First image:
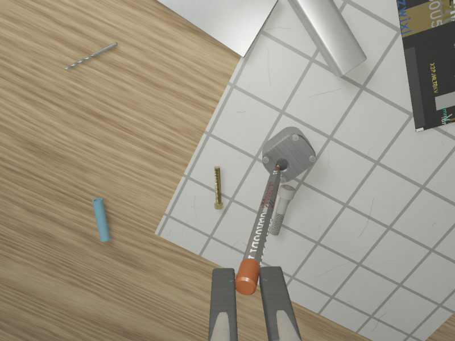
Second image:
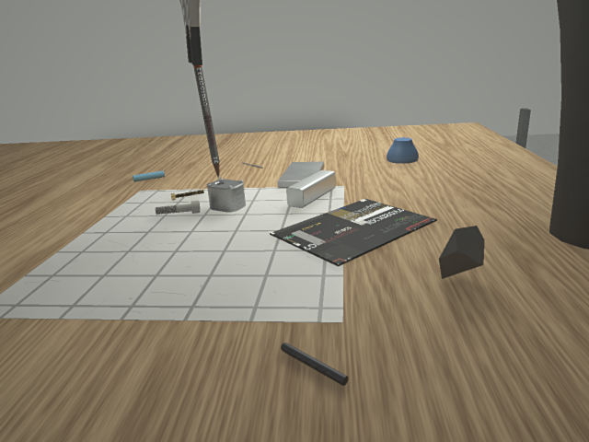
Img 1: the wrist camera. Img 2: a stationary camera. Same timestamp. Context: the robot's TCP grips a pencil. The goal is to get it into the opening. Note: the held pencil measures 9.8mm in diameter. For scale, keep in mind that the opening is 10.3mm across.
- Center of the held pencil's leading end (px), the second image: (219, 180)
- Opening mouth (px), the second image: (219, 183)
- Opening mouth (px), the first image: (281, 165)
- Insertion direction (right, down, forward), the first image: [0.10, -0.34, 0.94]
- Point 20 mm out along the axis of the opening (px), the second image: (217, 167)
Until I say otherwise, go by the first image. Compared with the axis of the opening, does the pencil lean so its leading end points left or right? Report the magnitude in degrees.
Right, 8°
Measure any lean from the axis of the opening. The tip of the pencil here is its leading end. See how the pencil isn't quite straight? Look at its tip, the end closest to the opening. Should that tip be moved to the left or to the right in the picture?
Left
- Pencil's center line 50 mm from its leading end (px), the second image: (211, 140)
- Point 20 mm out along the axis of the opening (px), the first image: (283, 173)
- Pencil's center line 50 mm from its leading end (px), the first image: (271, 190)
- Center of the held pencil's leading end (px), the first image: (278, 165)
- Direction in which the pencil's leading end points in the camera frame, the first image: [0.24, -0.36, 0.90]
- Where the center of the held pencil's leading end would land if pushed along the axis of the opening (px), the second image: (219, 182)
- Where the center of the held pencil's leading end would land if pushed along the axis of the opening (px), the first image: (278, 164)
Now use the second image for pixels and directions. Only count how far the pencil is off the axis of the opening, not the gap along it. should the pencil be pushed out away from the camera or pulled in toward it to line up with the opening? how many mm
pulled in toward the camera, 3 mm
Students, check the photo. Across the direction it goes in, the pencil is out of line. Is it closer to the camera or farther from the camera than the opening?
Farther
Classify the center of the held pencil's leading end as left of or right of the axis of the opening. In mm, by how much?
0 mm
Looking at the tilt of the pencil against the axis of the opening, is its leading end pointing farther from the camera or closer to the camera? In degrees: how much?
Closer, 8°
